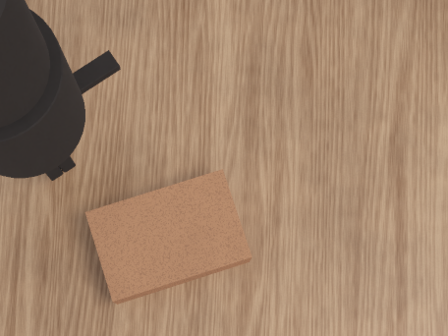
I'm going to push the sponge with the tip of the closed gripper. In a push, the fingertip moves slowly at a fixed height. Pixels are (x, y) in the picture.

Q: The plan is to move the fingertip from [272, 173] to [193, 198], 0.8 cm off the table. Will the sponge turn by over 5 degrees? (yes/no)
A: yes
